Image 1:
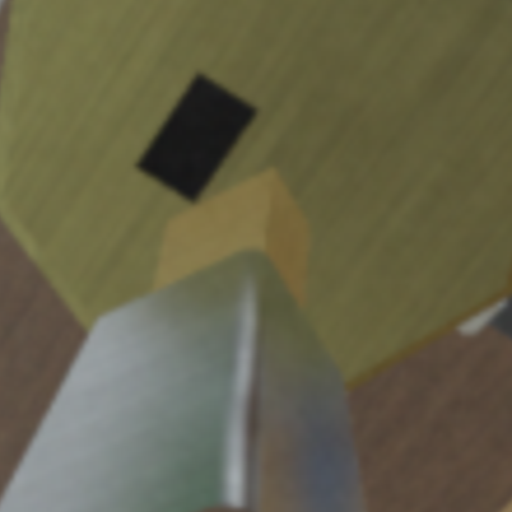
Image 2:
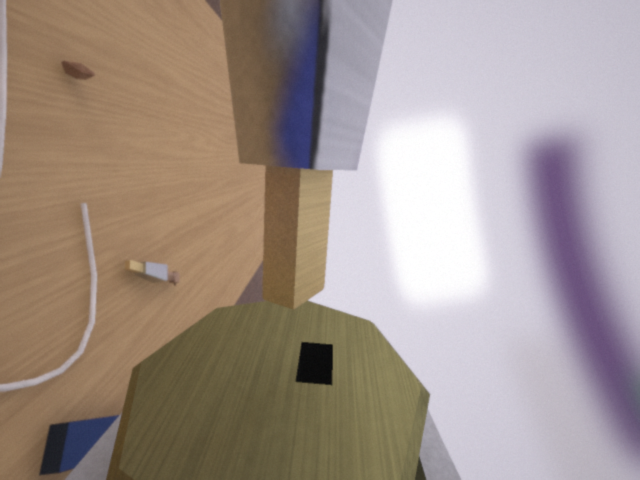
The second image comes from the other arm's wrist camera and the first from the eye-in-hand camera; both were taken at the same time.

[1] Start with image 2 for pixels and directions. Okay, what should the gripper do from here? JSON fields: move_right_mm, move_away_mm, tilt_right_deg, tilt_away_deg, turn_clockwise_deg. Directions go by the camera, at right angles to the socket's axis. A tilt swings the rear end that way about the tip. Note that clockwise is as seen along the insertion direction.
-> {"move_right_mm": 3.8, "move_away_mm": -0.2, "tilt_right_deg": 0, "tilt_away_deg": -8, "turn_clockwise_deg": -27}
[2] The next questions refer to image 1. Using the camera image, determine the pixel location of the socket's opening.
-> (196, 139)
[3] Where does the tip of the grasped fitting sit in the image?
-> (239, 221)
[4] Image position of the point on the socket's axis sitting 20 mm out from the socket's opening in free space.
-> (192, 231)
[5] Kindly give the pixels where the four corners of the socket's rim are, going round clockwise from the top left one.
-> (198, 70), (260, 110), (194, 205), (133, 167)
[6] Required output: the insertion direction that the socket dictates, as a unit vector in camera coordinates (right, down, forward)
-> [0.06, -0.49, 0.87]
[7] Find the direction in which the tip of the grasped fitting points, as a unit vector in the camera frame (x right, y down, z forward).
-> [0.13, -0.59, 0.80]
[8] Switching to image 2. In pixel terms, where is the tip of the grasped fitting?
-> (294, 294)
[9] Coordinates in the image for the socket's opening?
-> (315, 361)
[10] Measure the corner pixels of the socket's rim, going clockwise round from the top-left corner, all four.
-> (301, 341), (333, 344), (332, 385), (295, 382)
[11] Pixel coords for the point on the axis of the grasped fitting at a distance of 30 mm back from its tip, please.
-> (306, 74)
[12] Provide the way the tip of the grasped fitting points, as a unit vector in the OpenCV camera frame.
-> [-0.07, 0.97, 0.24]
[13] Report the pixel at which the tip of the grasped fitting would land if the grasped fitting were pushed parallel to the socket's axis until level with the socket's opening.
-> (292, 360)
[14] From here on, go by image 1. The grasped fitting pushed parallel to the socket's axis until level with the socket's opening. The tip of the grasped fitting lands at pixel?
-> (238, 164)
